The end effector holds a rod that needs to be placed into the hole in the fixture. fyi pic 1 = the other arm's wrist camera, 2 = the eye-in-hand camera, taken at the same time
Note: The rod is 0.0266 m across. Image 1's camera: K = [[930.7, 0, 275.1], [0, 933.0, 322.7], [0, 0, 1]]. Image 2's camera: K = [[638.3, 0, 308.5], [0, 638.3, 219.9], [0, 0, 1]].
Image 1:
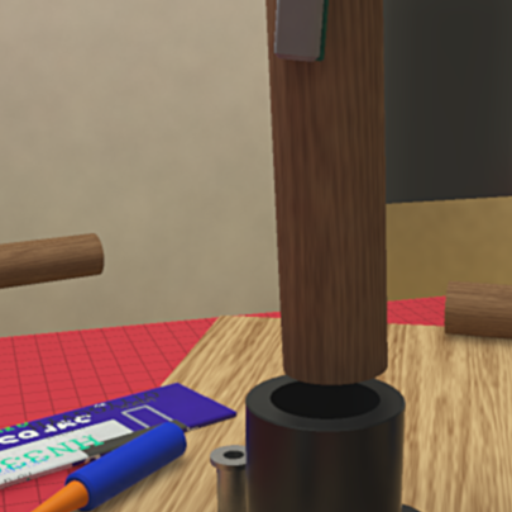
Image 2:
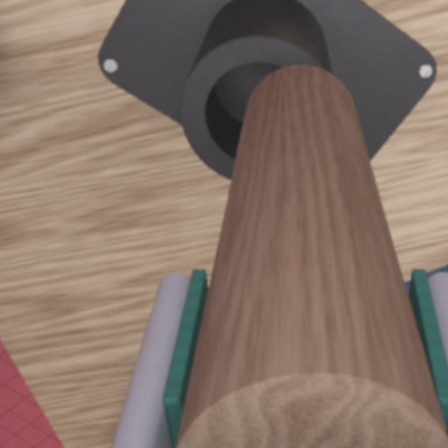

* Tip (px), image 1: (335, 366)
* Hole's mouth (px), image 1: (325, 397)
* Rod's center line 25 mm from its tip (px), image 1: (332, 269)
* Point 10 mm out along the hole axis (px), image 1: (325, 359)
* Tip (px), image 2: (300, 119)
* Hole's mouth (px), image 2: (260, 116)
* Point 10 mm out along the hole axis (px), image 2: (258, 131)
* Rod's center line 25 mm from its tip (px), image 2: (302, 159)
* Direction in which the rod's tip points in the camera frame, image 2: [-0.02, -0.46, 0.89]
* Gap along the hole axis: 4.8 mm
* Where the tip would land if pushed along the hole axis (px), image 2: (300, 112)
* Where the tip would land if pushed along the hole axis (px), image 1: (335, 384)

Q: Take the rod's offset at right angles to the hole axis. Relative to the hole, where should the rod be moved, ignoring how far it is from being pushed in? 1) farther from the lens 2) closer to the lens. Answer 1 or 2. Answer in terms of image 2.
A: 1

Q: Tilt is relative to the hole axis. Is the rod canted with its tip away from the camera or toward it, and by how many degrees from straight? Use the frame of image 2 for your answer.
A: Tip away from the camera, 3°

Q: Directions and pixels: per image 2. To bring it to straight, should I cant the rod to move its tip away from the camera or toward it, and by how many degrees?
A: Tip toward the camera, 3°

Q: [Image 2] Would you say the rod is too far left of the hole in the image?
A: No

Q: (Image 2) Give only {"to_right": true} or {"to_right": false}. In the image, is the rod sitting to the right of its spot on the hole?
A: {"to_right": true}

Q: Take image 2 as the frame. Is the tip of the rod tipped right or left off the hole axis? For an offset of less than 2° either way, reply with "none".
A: none

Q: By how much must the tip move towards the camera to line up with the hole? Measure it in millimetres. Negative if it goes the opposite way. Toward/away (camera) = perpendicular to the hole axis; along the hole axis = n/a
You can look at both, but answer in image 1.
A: 9.7

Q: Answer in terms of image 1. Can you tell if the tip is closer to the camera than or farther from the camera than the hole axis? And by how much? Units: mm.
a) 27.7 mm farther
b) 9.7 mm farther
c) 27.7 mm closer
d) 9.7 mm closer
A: b
